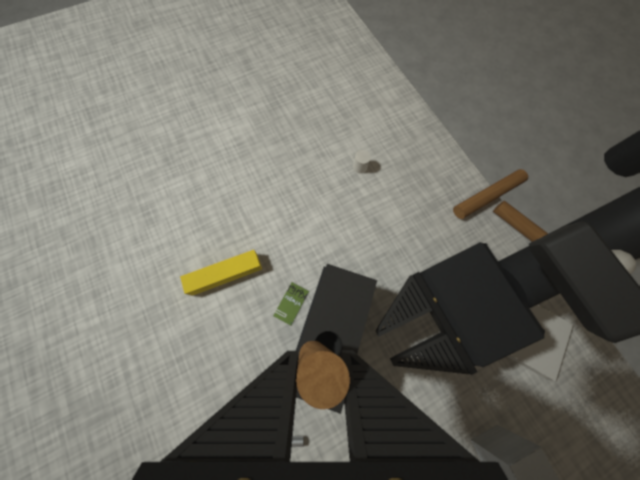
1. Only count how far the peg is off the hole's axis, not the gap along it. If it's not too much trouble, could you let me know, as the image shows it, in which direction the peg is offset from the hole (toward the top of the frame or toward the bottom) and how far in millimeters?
Toward the bottom of the frame, 4 mm
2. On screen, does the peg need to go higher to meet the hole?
Yes
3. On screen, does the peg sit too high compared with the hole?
No
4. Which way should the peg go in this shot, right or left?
It should go right.
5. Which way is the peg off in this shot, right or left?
It's off to the left.
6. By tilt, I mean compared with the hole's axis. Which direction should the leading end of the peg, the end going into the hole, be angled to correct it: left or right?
right
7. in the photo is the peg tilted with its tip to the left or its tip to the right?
left
